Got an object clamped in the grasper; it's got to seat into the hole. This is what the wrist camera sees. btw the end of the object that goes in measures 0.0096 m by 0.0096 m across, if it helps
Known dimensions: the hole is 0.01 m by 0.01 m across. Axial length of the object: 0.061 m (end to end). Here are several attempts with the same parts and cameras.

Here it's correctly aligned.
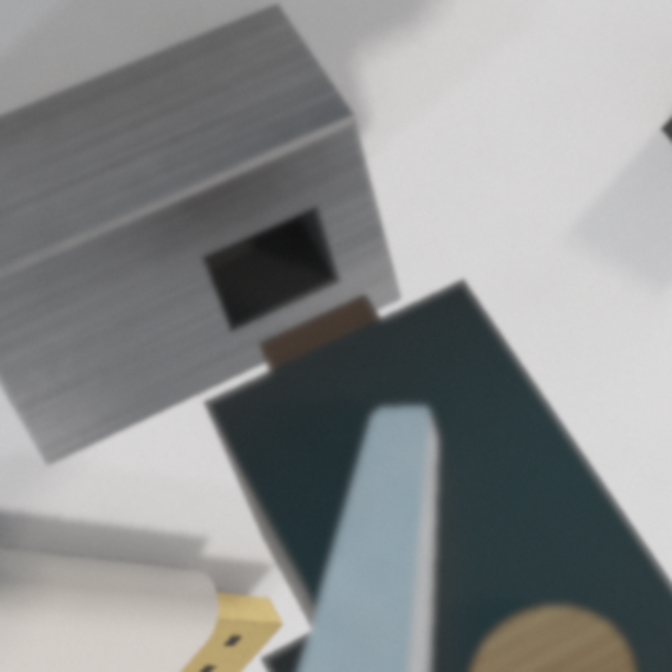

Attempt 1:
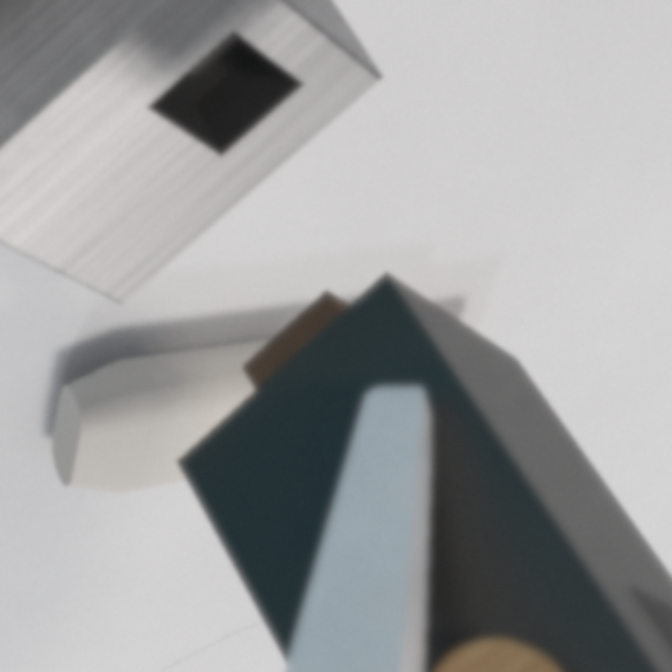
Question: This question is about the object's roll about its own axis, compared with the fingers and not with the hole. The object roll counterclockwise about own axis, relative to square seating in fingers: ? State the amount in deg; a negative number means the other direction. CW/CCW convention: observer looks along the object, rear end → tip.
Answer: 26
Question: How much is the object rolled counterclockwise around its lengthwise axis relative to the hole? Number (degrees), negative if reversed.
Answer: -1
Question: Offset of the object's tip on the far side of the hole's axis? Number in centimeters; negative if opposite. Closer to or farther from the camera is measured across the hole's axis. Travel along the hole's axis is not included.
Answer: 0.13
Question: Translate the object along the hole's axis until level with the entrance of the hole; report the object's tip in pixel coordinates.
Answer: (193, 124)

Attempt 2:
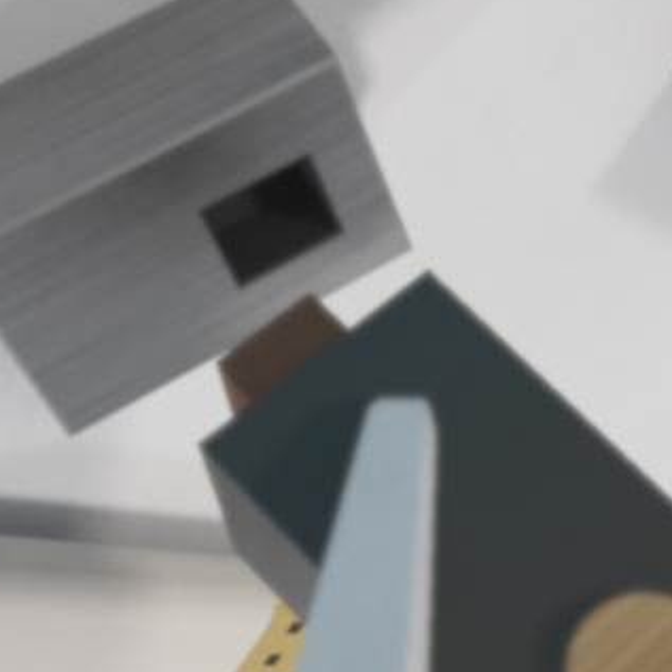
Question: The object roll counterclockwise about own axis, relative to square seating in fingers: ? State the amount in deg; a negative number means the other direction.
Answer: 1
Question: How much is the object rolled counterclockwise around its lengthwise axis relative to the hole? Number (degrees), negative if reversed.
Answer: -4
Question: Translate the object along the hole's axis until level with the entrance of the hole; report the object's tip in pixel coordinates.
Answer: (206, 256)

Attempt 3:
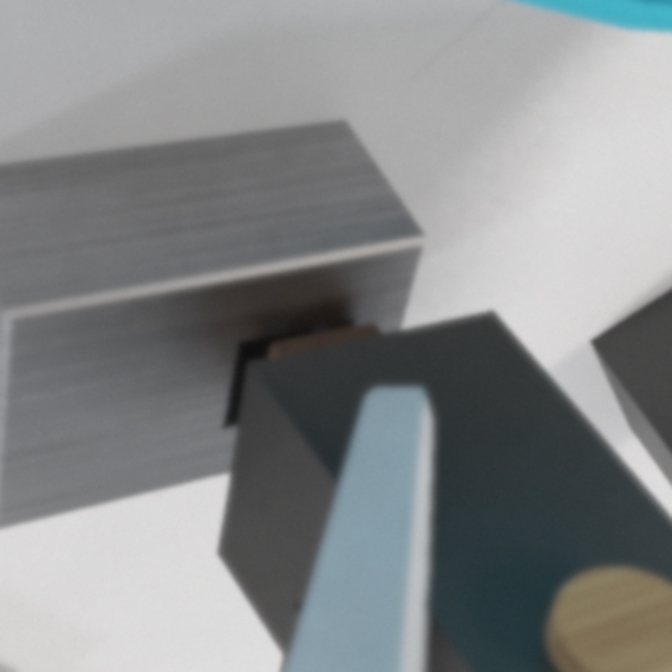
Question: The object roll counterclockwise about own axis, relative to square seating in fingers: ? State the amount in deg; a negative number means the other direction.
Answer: -24
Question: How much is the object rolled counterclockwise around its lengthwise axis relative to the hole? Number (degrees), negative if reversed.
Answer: -2
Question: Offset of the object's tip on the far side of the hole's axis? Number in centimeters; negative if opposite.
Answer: -0.02
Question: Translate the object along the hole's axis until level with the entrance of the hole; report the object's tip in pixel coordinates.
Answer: (306, 362)

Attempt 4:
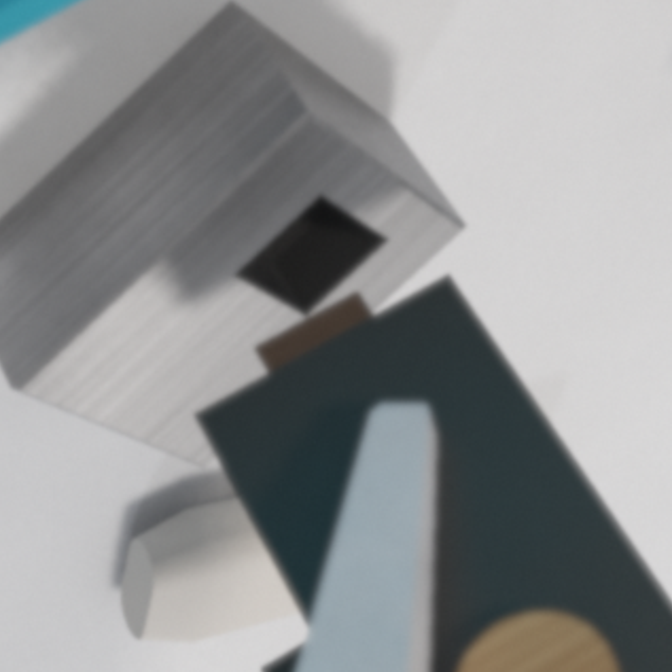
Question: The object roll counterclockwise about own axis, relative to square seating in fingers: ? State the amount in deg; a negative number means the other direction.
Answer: 6
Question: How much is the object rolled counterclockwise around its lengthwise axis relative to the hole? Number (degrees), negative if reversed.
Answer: -21
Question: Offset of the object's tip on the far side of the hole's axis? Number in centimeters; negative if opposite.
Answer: -0.31
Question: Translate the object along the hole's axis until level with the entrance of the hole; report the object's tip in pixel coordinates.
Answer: (265, 259)

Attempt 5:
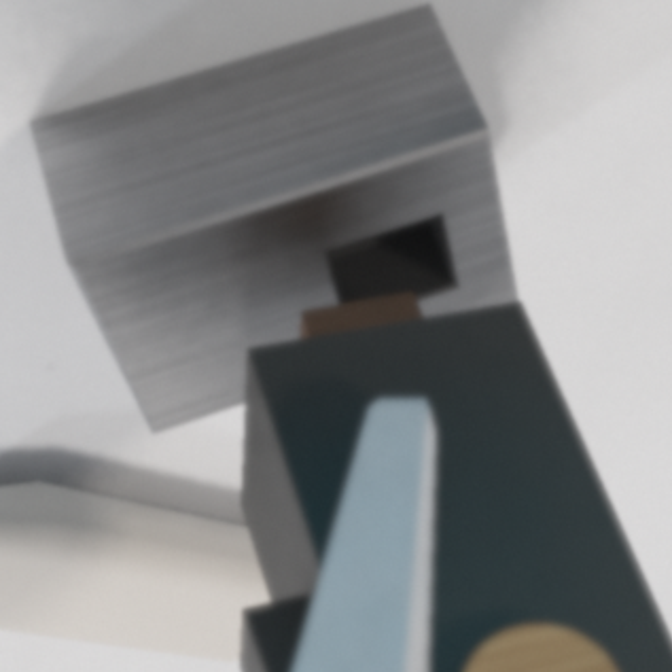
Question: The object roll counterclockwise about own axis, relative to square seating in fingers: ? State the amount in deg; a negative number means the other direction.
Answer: -14
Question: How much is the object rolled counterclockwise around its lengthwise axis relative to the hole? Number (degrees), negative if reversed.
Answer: -14
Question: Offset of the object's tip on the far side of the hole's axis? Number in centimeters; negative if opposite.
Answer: 0.03
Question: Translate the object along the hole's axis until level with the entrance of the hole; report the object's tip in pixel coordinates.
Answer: (337, 293)

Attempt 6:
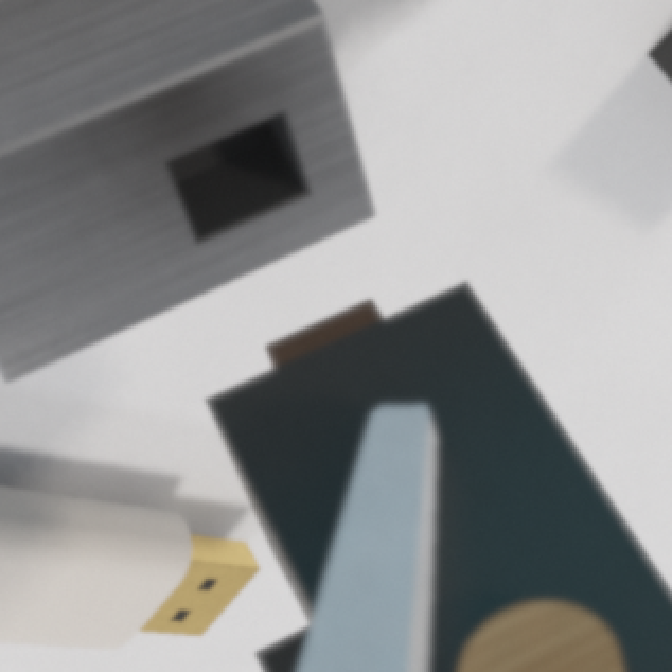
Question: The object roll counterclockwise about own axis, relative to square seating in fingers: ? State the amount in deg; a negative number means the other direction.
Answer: 0
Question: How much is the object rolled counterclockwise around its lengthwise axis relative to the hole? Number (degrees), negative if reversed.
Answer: 0
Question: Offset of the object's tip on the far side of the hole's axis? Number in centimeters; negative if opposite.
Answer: 1.02
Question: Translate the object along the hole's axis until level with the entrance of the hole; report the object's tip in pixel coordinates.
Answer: (268, 255)

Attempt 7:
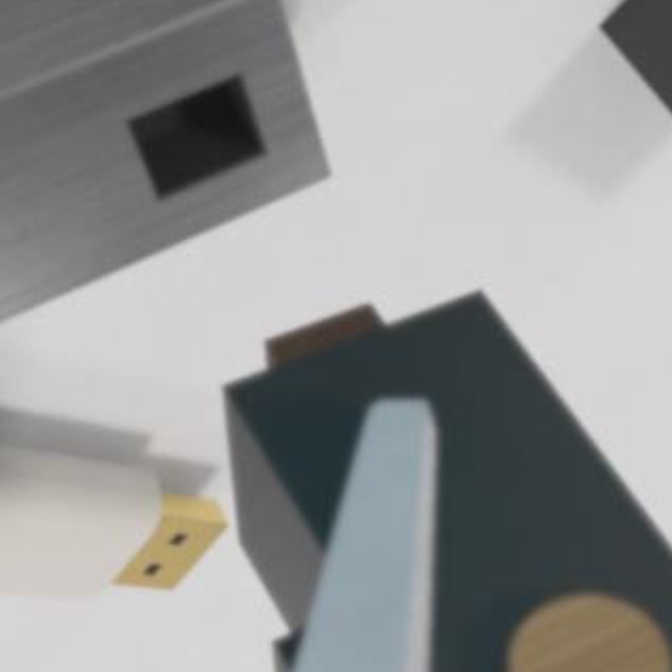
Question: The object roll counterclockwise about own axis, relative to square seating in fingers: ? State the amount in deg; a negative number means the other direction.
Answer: -10
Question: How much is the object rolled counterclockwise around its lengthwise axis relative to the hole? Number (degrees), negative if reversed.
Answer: -10
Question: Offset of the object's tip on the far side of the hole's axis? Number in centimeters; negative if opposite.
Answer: 0.60
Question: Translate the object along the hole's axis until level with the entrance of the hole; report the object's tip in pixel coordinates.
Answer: (214, 184)
